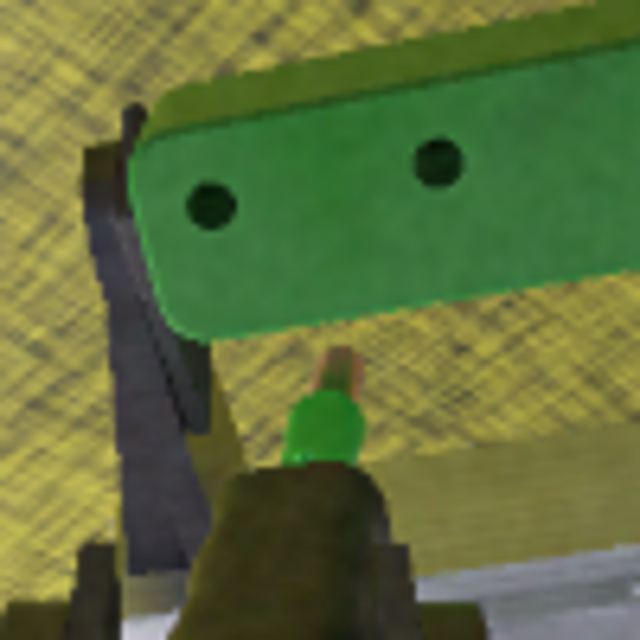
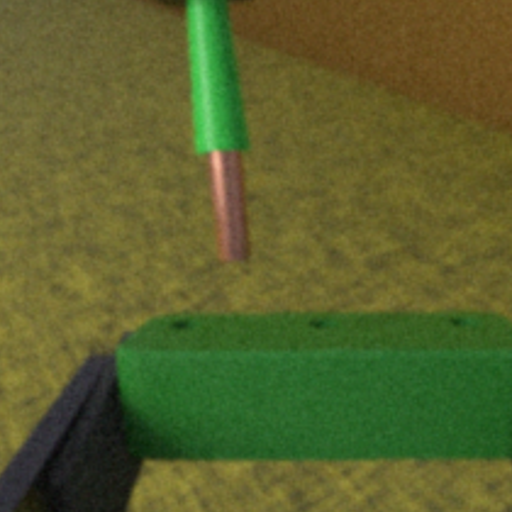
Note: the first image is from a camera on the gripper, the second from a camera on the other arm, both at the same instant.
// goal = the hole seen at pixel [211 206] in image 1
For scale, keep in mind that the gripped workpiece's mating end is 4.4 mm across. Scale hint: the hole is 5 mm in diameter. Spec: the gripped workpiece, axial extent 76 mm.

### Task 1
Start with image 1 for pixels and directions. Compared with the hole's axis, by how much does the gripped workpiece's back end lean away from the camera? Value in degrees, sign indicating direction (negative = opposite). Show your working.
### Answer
Tip at [341, 365]
30 mm back along its center line: [306, 517]
If it were straight, that would be at [336, 532]
The difference has a component of 10.4 px closer to the camera
At about 11.19 px/mm, that's 10.4 / 11.19 = 0.9 mm
Its back end leans asin(0.9 / 30) = 2° that way, so its tip points farther from the camera
Final answer: -2

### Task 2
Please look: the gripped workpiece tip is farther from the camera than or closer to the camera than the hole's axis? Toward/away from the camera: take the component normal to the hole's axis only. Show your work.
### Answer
Image 1: tip at [341, 365], hole at [211, 206]
Image 2: tip at [235, 259], hole at [185, 324]
Let g be the gap along the axis, d the offset away from image 1's camera, and s the offset to the right in image 1
s ≈ 14.2 mm
In image 1 it looks 11.1 mm out along the axis: 0.34 g + 0.93 d - 0.13 s = 11.1
In image 2 it looks 8.1 mm out along the axis: 0.97 g - 0.22 d - 0.14 s = 8.1
Solving: g = 12.5 mm, d = 9.3 mm
Final answer: Farther

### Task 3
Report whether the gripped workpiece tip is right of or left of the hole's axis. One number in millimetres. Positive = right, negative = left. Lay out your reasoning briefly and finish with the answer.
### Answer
Tip at [341, 365], hole at [211, 206]
Gap along the axis ≈ 12.5 mm
Pushed straight in, it lands at [342, 312]
Its miss has a component of 144.2 px right
Scale that way ≈ 10.13 px/mm
Offset = 144.2 / 10.13 = 14.2 mm
Final answer: 14.2

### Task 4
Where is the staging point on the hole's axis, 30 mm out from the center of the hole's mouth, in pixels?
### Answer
[179, 332]

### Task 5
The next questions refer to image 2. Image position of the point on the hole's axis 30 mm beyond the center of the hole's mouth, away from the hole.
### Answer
[170, 125]

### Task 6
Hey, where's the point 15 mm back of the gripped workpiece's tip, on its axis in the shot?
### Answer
[222, 140]

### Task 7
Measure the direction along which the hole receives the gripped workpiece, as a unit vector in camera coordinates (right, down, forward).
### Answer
[0.01, 0.96, 0.27]

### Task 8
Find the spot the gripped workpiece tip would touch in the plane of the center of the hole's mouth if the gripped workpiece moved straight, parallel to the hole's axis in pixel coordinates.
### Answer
[239, 349]

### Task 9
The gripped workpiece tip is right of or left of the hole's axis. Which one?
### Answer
Right

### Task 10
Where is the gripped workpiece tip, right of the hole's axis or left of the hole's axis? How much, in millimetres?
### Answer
7.7 mm right

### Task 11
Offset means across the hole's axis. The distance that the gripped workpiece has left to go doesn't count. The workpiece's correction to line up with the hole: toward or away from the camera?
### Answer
Away

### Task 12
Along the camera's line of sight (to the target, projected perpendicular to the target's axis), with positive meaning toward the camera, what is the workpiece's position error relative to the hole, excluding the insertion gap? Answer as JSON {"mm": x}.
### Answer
{"mm": 15.1}
